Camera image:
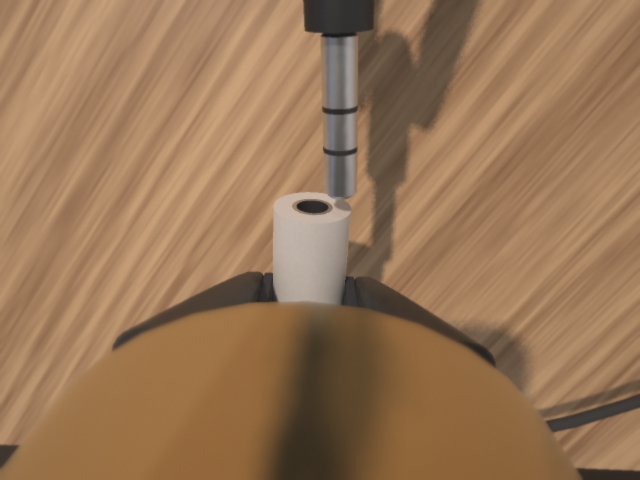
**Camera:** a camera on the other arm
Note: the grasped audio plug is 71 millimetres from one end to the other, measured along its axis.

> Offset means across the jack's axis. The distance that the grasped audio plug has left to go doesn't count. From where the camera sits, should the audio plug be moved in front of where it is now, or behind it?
behind

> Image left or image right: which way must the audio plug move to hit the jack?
Image left

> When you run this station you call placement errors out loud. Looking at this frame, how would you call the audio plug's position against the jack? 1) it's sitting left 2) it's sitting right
2

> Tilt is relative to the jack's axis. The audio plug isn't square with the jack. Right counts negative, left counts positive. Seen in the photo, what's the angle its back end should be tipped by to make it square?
-5°

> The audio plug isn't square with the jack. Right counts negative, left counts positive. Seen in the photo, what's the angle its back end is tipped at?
5°
